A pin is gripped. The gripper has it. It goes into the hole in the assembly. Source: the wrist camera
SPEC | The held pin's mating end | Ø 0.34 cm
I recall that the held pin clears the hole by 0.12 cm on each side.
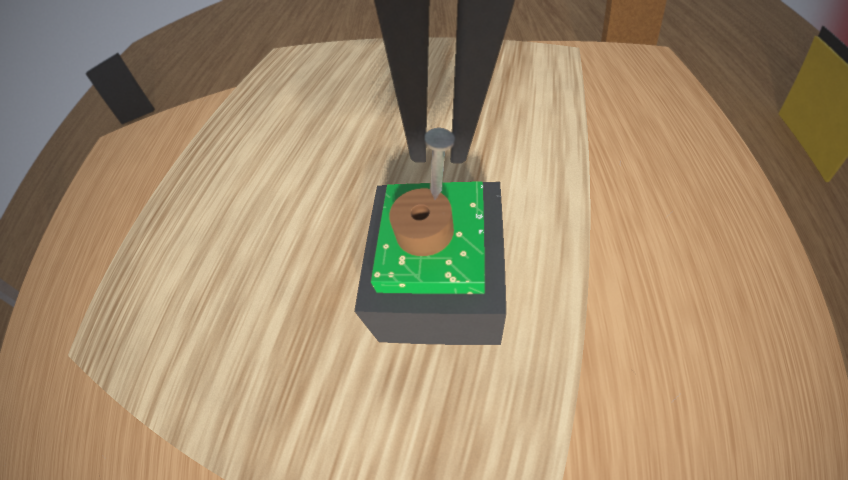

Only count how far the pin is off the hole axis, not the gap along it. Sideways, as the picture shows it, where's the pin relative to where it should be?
Too far right
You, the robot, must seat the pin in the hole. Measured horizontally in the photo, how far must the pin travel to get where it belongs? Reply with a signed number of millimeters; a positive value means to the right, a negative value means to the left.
-5 mm
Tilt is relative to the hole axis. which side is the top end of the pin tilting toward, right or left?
right
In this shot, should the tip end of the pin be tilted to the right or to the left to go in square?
It should be tilted to the right.
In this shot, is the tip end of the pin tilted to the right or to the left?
It's tilted to the left.
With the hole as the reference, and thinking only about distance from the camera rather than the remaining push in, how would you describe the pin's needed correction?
Closer to the camera
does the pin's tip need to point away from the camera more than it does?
no
